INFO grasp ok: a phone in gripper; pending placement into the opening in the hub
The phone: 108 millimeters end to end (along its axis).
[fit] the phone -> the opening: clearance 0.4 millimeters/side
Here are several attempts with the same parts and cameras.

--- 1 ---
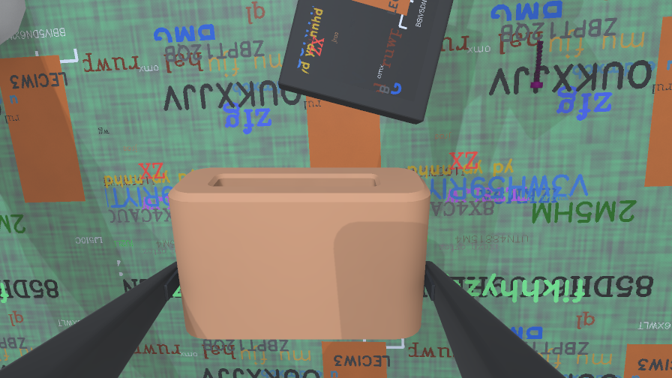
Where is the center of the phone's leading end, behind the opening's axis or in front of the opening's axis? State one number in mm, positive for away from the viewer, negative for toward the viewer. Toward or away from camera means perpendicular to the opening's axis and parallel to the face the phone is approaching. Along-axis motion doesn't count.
16.2

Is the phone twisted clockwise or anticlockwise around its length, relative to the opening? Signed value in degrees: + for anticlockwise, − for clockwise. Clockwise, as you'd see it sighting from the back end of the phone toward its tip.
3

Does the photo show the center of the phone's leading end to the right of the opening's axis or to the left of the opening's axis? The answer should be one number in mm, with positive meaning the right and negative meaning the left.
16.5

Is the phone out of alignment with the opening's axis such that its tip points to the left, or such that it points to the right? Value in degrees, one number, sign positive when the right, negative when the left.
-14

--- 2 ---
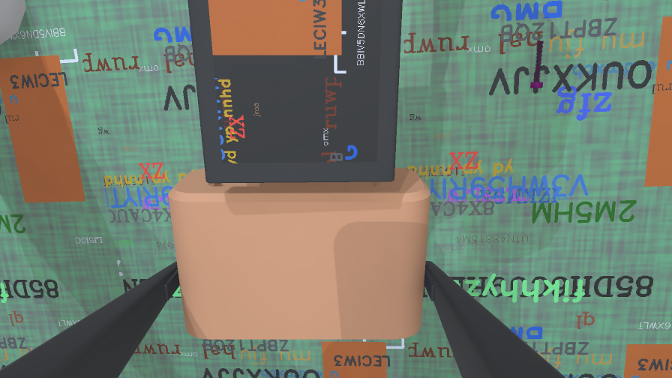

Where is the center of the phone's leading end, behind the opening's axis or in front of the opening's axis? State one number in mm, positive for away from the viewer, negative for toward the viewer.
-16.3

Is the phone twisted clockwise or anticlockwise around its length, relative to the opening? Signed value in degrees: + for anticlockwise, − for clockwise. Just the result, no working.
2

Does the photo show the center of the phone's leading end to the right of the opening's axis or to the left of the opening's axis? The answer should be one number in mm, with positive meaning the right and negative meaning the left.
1.6

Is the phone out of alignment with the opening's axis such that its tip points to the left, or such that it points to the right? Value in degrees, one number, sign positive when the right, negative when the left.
0

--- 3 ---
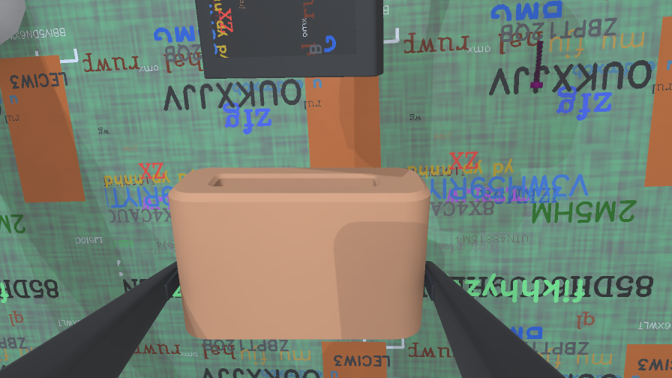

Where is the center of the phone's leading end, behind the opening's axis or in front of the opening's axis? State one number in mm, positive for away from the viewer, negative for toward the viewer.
-7.4

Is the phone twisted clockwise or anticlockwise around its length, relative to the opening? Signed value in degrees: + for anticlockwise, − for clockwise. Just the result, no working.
-18

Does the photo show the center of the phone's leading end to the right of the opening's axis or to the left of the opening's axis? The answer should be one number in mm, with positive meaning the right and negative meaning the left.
-0.2

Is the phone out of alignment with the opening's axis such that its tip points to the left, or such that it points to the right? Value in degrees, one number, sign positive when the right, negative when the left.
2
